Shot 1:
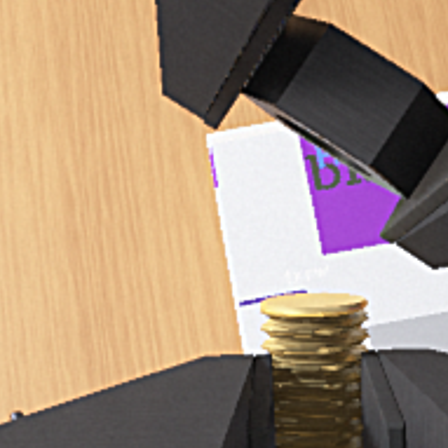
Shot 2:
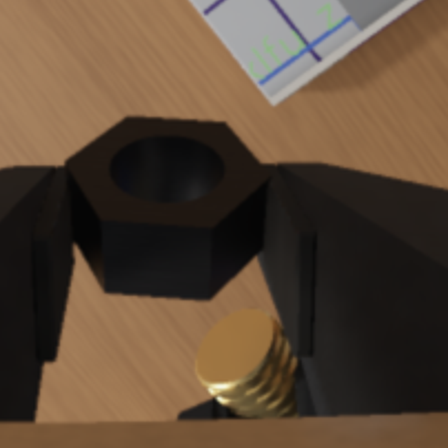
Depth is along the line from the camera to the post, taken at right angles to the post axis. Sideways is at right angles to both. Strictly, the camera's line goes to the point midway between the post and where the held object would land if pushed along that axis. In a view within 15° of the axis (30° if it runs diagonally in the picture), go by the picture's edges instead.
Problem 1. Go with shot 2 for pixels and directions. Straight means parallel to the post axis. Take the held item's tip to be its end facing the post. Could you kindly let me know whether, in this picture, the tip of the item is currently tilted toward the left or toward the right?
The tip is tilted toward the left.

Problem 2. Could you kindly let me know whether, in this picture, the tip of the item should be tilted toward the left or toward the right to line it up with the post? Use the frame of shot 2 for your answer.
The tip should be tilted toward the right.

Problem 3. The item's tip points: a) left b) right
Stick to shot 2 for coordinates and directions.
a

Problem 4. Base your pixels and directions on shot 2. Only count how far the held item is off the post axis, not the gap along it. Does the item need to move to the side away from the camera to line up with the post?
No

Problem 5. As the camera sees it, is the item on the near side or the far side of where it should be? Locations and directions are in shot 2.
the far side

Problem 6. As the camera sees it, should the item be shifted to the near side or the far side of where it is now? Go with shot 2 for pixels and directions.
the near side

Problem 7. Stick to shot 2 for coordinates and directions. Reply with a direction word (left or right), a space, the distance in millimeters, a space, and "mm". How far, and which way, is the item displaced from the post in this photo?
right 4 mm
